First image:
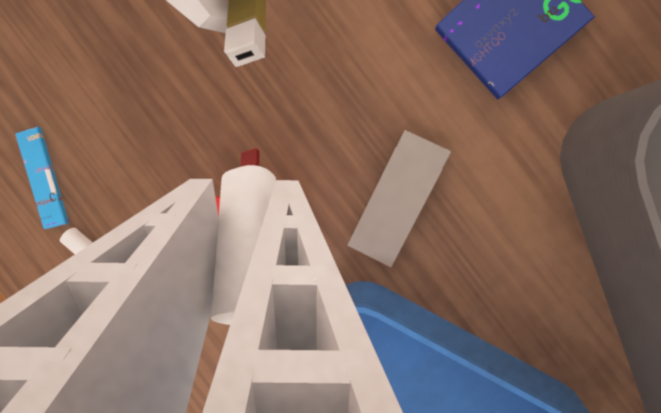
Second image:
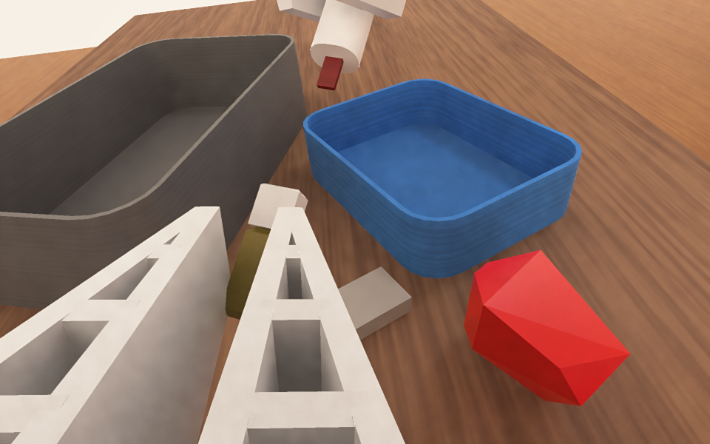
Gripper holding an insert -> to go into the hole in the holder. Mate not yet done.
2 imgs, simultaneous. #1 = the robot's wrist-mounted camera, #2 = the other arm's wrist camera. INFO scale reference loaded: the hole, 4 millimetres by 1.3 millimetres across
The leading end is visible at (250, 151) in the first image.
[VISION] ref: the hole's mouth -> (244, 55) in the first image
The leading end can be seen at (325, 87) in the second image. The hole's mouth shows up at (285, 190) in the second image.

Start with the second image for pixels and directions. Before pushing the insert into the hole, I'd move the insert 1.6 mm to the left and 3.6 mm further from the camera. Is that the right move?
Not yet. That move goes the wrong way. Roll the insert 4° clockwise, as seen from its back end. Move the insert 1.6 mm to the left and 3.6 mm nearer to the camera. Then slide it straight in.

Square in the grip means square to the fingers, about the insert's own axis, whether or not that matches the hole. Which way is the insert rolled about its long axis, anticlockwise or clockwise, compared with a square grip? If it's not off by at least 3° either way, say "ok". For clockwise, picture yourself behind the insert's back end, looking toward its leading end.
anticlockwise
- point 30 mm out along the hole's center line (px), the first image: (238, 165)
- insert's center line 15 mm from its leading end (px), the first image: (247, 216)
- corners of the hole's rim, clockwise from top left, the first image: (235, 56), (251, 50), (253, 55), (238, 60)
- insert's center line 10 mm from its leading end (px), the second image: (338, 46)
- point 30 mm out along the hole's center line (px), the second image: (329, 50)
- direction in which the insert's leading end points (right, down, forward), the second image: [-0.25, 0.94, -0.22]
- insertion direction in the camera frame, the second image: [-0.25, 0.94, -0.22]
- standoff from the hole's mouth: 24.1 mm
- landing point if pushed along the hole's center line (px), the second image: (292, 197)
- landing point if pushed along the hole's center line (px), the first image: (253, 67)
